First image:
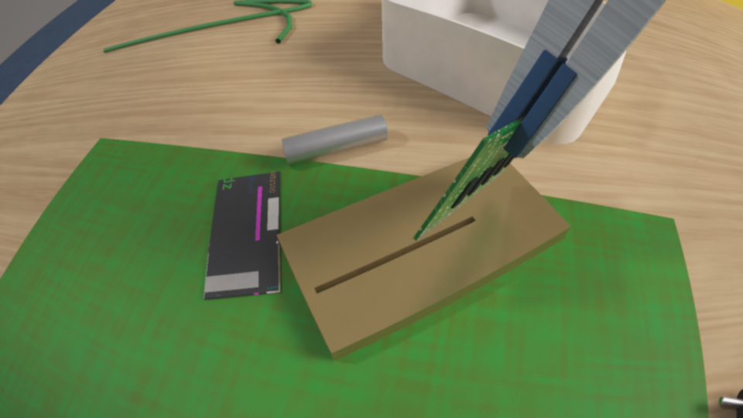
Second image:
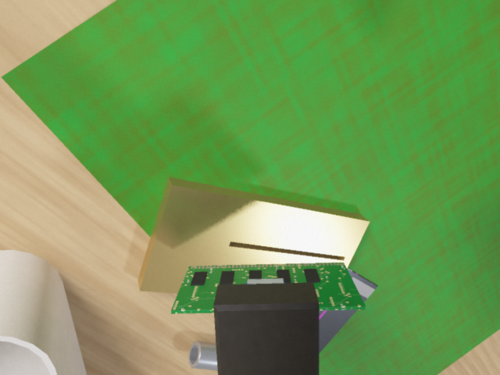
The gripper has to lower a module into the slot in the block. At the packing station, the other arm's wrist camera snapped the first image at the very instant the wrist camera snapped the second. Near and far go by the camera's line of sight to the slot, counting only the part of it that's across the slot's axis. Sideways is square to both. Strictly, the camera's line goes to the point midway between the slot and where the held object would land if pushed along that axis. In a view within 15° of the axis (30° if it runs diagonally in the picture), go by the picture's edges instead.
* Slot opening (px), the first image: x=400, y=253
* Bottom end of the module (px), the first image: x=465, y=200
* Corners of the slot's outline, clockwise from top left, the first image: x=314, y=287, x=471, y=216, x=475, y=221, x=317, y=293
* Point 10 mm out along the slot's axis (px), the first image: x=400, y=240
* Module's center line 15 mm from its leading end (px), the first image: x=483, y=176
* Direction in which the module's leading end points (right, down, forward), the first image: [-0.37, 0.66, 0.65]
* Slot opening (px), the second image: x=291, y=251
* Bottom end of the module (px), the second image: x=265, y=265
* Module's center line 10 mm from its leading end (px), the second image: x=266, y=273
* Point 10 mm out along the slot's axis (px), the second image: x=298, y=261
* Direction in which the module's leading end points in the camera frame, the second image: [0.02, -0.23, 0.97]
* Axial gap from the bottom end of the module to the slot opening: 24.1 mm
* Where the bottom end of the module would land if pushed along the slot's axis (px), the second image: x=251, y=241
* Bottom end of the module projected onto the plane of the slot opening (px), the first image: x=457, y=233
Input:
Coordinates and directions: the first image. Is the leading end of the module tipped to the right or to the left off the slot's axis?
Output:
Left
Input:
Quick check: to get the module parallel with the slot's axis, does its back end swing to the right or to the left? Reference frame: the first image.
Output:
Left
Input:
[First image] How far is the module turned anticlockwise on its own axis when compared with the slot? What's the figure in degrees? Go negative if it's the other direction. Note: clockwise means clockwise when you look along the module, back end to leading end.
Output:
21
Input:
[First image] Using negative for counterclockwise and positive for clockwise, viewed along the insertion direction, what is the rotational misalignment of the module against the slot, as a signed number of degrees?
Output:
-21°
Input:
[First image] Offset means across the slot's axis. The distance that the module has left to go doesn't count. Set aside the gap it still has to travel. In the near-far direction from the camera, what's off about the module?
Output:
It's too far from the camera.
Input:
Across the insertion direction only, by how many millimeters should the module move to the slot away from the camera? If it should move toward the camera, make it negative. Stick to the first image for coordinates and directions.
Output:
-15.8 mm
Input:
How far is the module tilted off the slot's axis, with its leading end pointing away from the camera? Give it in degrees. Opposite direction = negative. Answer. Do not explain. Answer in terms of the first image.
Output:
-11
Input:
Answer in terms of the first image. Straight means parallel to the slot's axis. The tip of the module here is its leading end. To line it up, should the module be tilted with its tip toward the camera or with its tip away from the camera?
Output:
Tilt it 11° with its tip away from the camera.
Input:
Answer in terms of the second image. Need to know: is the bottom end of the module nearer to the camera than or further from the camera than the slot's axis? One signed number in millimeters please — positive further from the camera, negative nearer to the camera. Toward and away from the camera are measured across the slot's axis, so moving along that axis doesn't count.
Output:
-25.0
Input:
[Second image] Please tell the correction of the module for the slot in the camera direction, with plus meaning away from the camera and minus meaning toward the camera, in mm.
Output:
+25.0 mm
